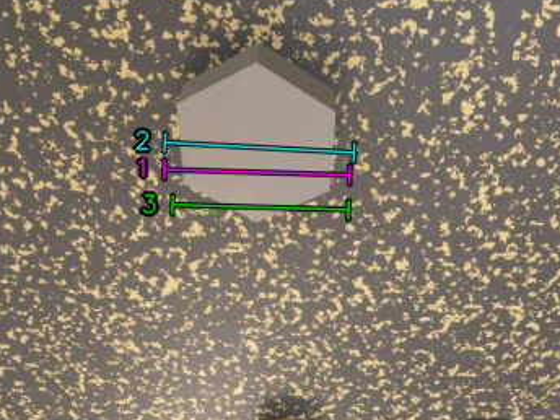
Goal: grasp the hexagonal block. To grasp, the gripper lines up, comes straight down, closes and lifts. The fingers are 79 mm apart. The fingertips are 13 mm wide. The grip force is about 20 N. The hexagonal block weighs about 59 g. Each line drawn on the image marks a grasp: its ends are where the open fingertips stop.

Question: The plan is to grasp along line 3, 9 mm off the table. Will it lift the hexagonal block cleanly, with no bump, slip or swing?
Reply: No
